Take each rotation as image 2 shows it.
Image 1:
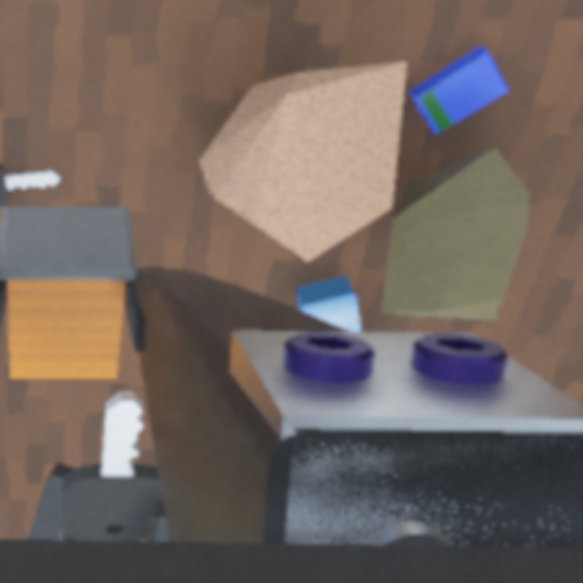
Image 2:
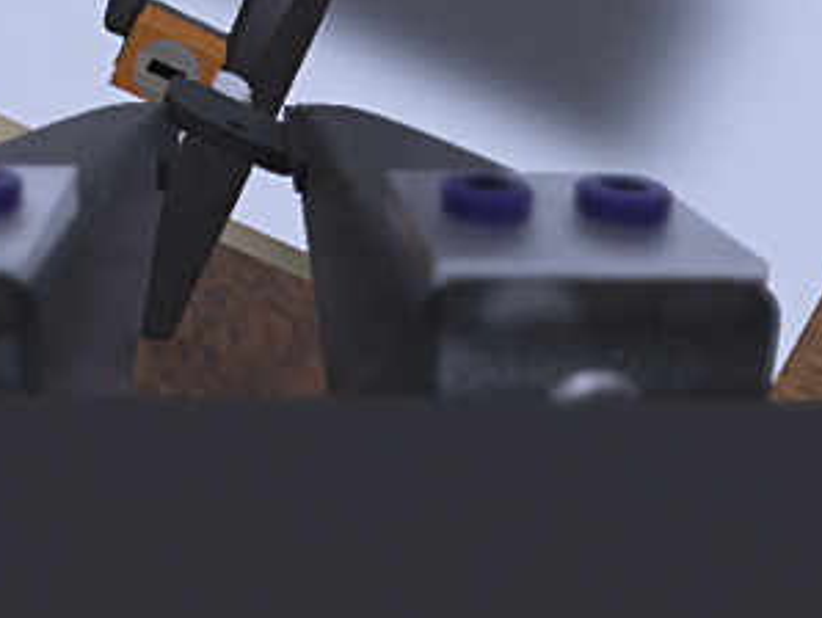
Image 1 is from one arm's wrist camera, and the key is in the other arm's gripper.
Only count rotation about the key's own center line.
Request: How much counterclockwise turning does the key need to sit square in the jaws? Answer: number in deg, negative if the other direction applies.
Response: 25
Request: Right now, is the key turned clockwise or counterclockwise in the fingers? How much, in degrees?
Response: clockwise, 25°
